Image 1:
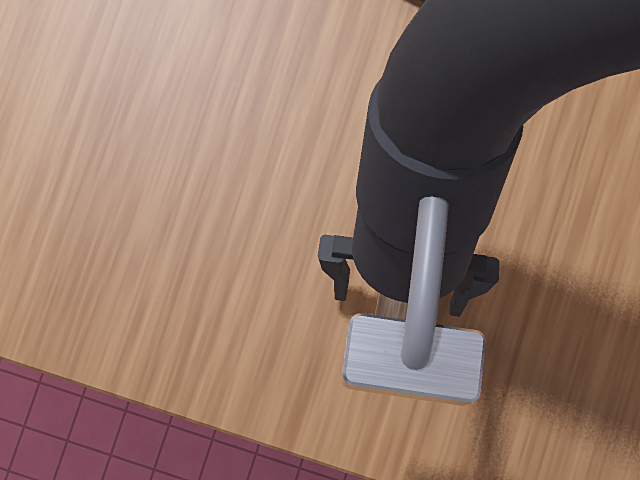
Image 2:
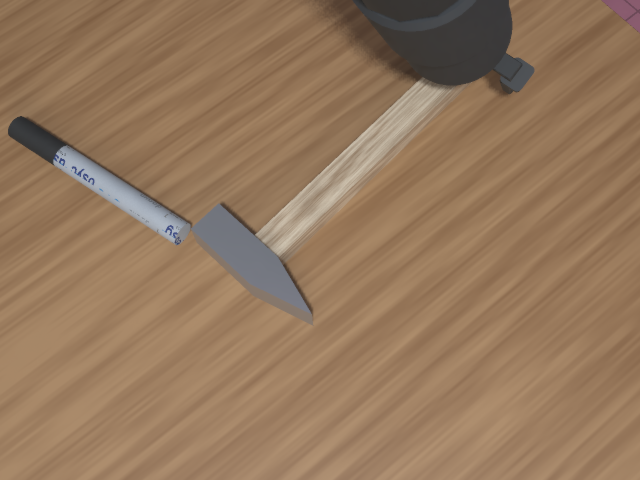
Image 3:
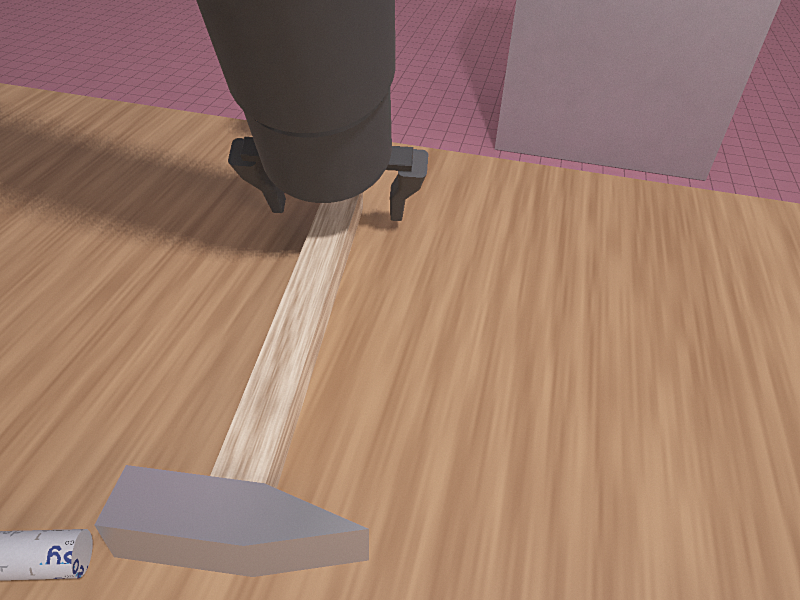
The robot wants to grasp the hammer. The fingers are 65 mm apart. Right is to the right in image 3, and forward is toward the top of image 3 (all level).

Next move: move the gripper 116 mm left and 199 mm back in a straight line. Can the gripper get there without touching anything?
No
